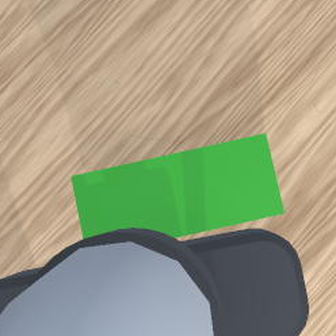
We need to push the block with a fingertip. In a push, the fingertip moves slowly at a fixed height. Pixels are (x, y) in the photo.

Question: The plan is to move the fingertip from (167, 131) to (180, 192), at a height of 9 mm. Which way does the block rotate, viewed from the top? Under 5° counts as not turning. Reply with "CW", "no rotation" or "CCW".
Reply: no rotation
